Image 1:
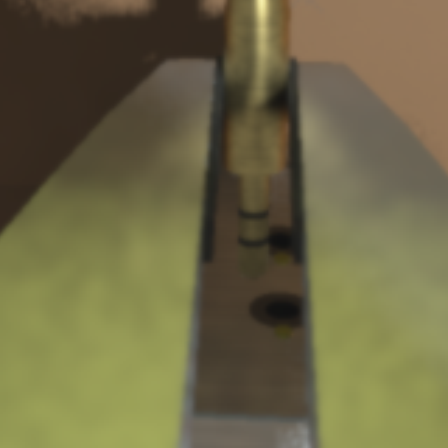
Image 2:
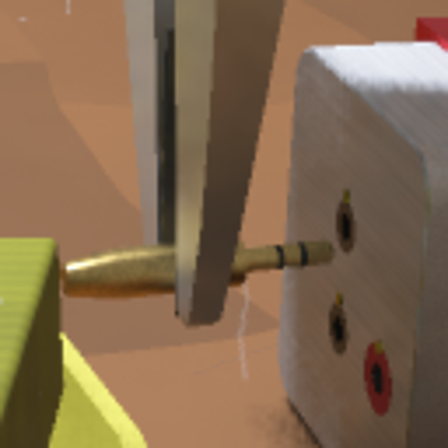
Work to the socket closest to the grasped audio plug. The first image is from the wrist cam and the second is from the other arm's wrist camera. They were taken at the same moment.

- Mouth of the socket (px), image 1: [282, 310]
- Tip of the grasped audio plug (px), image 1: [252, 273]
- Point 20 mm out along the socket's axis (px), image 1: [293, 152]
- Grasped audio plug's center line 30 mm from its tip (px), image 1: [257, 27]
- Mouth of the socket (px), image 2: [345, 226]
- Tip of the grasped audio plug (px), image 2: [330, 251]
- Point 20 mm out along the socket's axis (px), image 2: [213, 236]
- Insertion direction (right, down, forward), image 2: [0.94, -0.05, 0.34]
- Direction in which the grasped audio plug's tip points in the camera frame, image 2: [0.93, -0.06, 0.37]
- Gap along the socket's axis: 3.5 mm
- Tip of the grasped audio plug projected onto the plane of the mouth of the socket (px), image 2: [353, 249]
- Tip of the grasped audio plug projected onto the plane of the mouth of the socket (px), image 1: [250, 299]
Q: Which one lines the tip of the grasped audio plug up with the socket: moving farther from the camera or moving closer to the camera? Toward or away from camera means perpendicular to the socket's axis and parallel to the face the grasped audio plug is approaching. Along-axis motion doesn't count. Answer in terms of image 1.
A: Closer
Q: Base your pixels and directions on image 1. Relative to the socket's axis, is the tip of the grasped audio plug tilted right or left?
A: Right
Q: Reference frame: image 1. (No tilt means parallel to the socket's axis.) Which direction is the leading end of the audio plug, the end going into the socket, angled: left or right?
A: right
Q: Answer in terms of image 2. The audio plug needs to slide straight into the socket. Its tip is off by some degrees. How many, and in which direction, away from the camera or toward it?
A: 2 degrees, away from the camera.
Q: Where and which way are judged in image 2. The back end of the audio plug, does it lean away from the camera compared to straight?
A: No
